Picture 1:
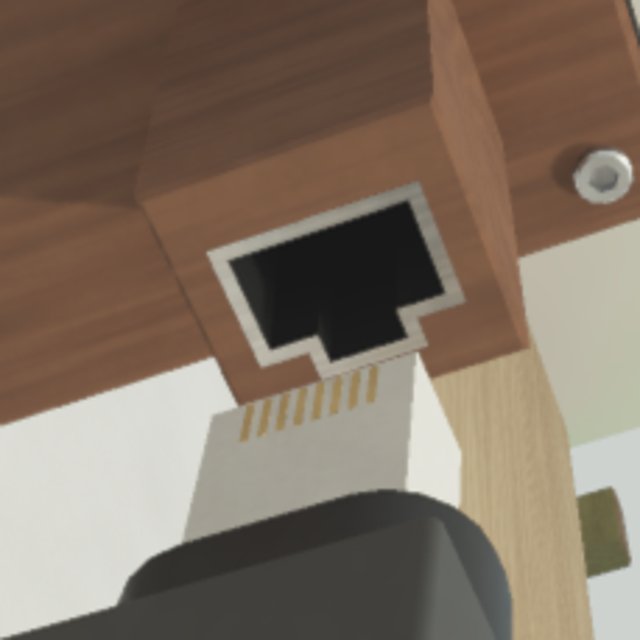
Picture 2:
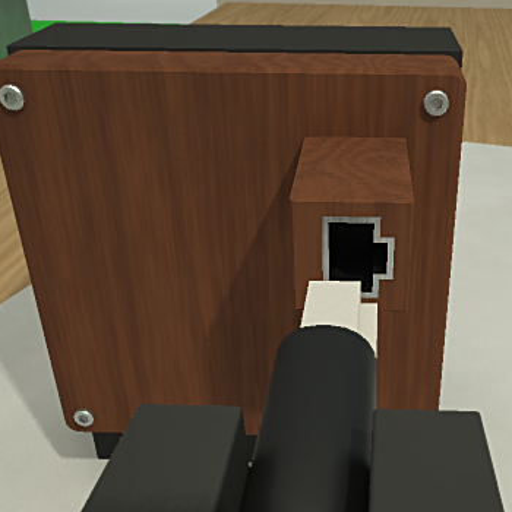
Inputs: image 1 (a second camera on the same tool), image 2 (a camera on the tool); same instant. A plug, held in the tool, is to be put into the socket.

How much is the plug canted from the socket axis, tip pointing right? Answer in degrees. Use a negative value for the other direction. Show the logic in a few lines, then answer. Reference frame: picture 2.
Tip at (336, 317)
30 mm back along its center line: (316, 480)
If it were straight, that would be at (324, 469)
The difference has a component of 7.8 px left
At about 9.99 px/mm, that's 7.8 / 9.99 = 0.8 mm
Its rear end leans asin(0.8 / 30) = 2° that way, so its tip points right
Final answer: 2

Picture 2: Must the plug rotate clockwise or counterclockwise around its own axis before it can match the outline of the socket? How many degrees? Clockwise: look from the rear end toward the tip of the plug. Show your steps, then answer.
Across its tip, its midline runs from (303, 317) to (369, 318)
Matched to the socket, that would run from (303, 316) to (369, 318)
So it's rolled about 1° counterclockwise
Final answer: 1° clockwise

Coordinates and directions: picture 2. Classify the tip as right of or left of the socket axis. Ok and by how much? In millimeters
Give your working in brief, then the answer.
Tip at (336, 317), socket at (351, 258)
Gap along the axis ≈ 20.1 mm
Pushed straight in, it lands at (341, 252)
Its miss has a component of 10.3 px left
Scale that way ≈ 6.38 px/mm
Offset = 10.3 / 6.38 = 1.6 mm
Final answer: 1.6 mm left

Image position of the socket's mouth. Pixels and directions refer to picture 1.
(337, 276)

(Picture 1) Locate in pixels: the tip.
(337, 431)

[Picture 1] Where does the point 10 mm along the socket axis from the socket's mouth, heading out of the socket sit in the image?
(335, 360)

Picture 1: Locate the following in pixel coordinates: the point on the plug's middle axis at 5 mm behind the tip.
(329, 484)

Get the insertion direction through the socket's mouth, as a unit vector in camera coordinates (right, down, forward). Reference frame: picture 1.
[-0.01, -0.58, 0.82]

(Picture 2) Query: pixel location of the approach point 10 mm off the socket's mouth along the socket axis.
(349, 288)

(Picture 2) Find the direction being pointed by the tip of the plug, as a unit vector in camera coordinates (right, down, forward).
[0.05, -0.57, 0.82]

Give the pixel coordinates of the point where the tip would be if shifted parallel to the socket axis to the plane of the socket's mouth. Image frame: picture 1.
(341, 251)
